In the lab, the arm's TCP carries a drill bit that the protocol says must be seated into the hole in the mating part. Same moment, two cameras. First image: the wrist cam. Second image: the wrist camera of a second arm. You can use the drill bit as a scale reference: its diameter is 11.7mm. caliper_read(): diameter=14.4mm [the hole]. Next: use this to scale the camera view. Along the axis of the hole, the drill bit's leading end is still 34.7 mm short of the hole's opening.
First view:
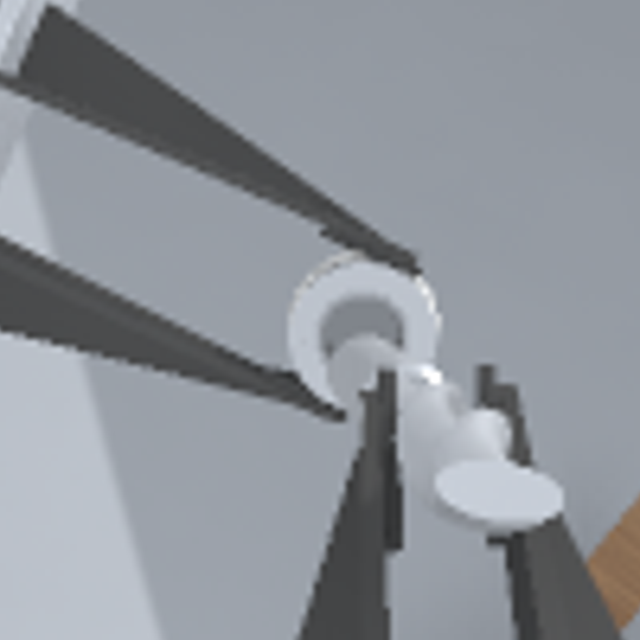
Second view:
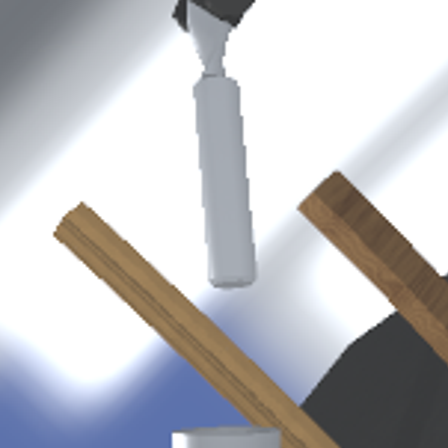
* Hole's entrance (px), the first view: [362, 337]
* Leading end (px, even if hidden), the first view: [363, 373]
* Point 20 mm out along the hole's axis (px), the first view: [362, 346]
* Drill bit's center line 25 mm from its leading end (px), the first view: [381, 388]
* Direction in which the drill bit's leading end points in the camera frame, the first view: [-0.11, -0.17, 0.98]
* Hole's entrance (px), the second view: [226, 430]
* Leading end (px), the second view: [233, 284]
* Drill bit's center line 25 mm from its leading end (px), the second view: [225, 186]
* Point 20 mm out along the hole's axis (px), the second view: [223, 346]
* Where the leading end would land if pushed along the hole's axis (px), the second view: [237, 429]
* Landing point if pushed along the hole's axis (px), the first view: [364, 354]
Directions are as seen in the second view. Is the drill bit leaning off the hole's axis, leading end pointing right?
Yes
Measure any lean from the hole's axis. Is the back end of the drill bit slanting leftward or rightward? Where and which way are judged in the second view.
It slants leftward.
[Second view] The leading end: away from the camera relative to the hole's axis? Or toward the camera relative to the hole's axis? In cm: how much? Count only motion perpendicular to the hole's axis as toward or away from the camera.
0.2 cm away
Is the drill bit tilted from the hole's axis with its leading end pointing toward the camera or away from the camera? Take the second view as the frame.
Toward
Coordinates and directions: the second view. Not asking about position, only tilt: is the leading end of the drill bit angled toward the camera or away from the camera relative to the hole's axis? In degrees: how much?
5° toward
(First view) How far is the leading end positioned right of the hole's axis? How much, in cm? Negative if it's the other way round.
0.0
